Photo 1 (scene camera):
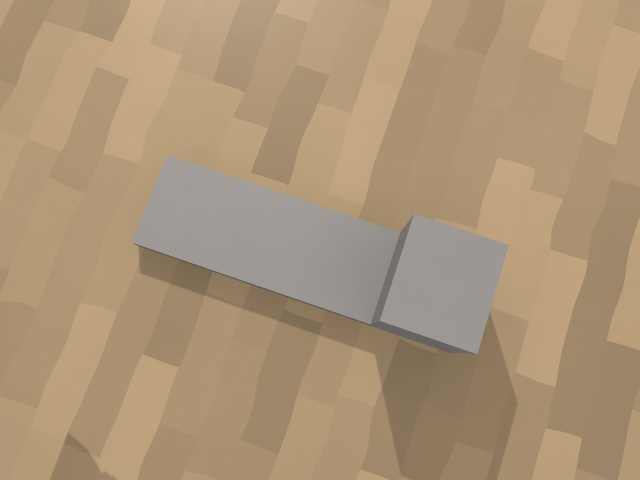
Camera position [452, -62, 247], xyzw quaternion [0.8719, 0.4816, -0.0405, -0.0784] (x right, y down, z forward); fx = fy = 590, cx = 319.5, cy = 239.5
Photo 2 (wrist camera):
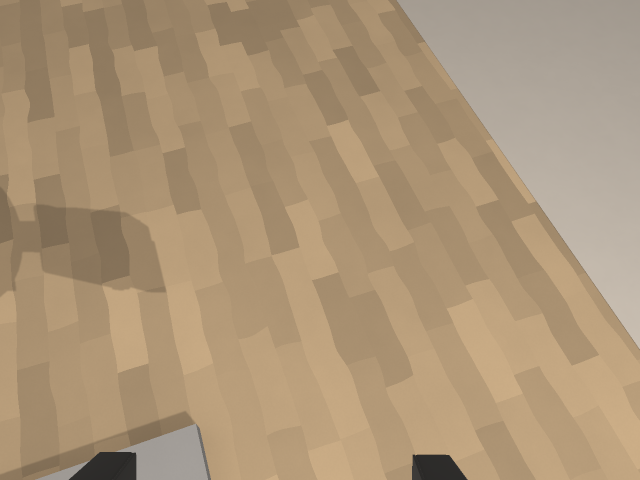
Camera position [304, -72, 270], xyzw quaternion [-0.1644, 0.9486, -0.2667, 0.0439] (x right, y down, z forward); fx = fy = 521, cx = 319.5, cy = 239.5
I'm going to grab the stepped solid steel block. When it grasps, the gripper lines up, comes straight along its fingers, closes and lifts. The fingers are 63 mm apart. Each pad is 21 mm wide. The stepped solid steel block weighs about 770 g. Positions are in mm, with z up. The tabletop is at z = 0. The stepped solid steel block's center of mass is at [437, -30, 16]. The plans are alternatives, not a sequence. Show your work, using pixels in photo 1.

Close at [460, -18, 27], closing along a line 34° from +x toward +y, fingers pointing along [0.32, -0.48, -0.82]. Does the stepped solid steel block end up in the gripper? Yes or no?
Open fingertips: [350, 263] and [507, 332]
Their height above the table: 27 mm
Way in: clear.
The fingers overlap it by 29 mm from their tips.
Width at the pads: 36 mm
Once gripped, the pads press on it head-on.
Weight: about 770 g
Center of mass: [365, 268]
The pads can hold that.
Answer: Yes

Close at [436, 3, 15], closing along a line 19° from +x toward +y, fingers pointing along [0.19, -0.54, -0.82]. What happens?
Open fingertips: [370, 174] and [495, 270]
Their height above the table: 15 mm
Way in: clear.
The fingers overlap it by 16 mm from their tips.
They meet a corner or a slope.
That's too steep for friction to hold.
Answer: It slips out as the fingers close.

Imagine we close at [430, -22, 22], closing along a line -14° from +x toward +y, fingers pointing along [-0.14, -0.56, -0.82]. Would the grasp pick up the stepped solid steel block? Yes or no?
Open fingertips: [350, 164] and [403, 317]
Their height above the table: 22 mm
Way in: a finger hits the stepped solid steel block at [491, 302].
Answer: No
